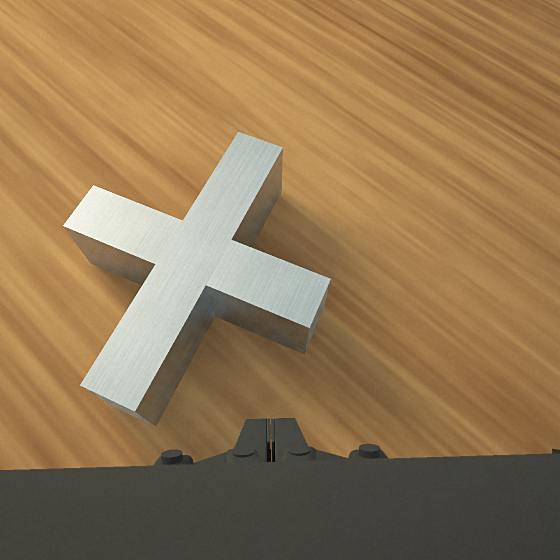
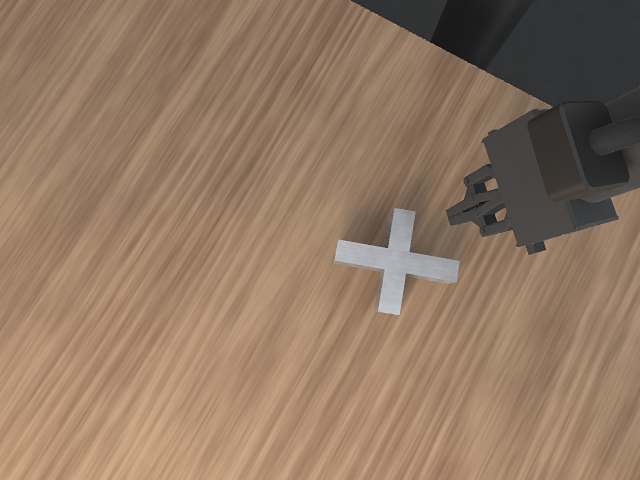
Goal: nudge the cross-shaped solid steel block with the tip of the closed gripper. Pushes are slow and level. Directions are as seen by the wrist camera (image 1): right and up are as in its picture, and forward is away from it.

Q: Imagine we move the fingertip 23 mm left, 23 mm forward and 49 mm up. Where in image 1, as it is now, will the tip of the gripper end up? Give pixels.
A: [201, 270]

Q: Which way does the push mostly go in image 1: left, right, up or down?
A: up

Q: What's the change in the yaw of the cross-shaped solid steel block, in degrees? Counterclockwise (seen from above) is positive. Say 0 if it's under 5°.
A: 0
